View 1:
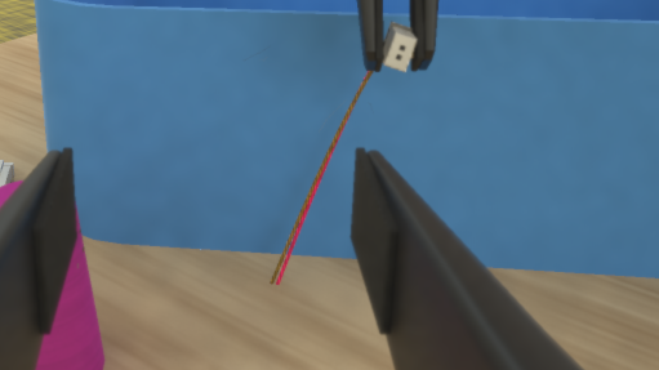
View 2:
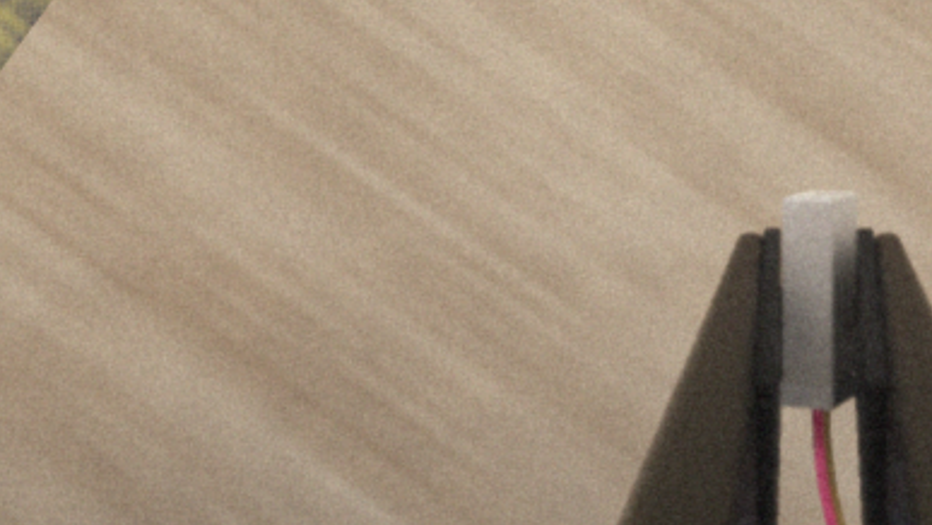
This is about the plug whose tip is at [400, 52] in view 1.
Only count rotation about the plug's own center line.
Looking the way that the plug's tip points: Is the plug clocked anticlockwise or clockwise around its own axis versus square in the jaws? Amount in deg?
anticlockwise, 20 deg
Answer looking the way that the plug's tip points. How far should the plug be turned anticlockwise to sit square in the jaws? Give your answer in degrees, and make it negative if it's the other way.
-20
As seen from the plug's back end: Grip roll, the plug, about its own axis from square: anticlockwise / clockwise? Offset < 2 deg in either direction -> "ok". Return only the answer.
anticlockwise
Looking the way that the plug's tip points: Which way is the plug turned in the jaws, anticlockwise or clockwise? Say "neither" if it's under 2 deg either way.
anticlockwise
